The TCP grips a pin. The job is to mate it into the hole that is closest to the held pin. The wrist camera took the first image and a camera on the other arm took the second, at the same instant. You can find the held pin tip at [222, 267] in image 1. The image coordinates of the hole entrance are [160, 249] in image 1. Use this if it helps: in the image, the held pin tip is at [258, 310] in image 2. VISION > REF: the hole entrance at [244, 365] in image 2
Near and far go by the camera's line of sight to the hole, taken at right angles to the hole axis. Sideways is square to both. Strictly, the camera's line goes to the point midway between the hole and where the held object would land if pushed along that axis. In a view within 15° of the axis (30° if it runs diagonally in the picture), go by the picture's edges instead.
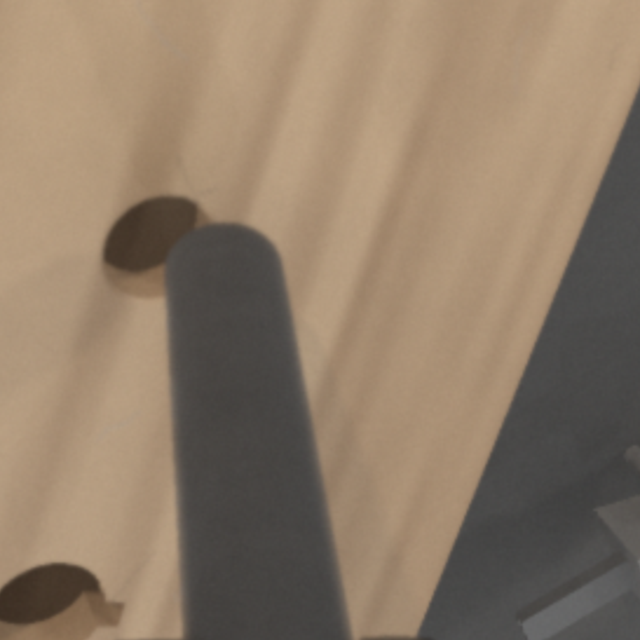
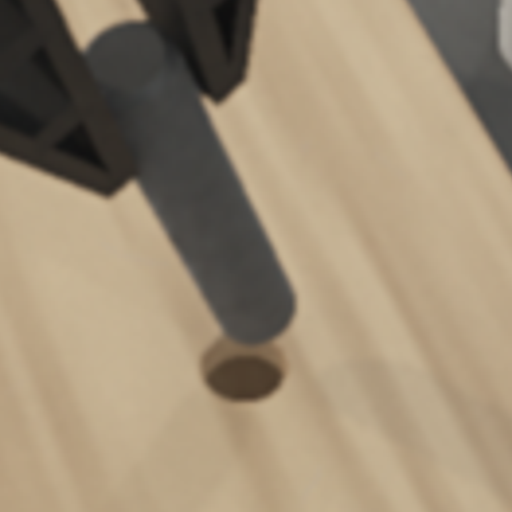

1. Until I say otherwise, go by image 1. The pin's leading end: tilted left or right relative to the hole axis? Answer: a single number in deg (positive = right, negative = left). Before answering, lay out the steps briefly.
Leading end at [222, 267]
30 mm back along its center line: [258, 564]
If it were straight, that would be at [406, 544]
The difference has a component of 135.5 px left
At about 18.24 px/mm, that's 135.5 / 18.24 = 7.4 mm
Its rear end leans asin(7.4 / 30) = 14° that way, so its leading end points right
Final answer: 14
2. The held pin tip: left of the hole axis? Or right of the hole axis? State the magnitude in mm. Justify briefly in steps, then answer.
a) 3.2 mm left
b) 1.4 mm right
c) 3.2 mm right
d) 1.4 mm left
Leading end at [222, 267], hole at [160, 249]
Gap along the axis ≈ 5.7 mm
Pushed straight in, it lands at [197, 228]
Its miss has a component of 42.6 px right
Scale that way ≈ 13.17 px/mm
Offset = 42.6 / 13.17 = 3.2 mm
Final answer: c
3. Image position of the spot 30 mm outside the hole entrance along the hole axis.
[315, 507]
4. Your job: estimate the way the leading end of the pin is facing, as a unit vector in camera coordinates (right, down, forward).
[0.01, -0.39, 0.92]
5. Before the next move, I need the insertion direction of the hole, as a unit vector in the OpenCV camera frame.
[-0.27, -0.36, 0.89]
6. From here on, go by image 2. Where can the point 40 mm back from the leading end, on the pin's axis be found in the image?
[149, 107]
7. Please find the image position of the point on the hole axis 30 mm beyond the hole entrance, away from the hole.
[236, 177]
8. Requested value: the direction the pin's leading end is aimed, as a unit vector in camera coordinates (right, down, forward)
[0.25, 0.39, 0.89]
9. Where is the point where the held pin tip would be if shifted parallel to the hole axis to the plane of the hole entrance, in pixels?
[259, 343]
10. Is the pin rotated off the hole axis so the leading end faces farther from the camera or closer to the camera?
farther
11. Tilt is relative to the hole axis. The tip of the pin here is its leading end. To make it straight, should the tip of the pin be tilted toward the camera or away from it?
The tip should be tilted 10° toward the camera.
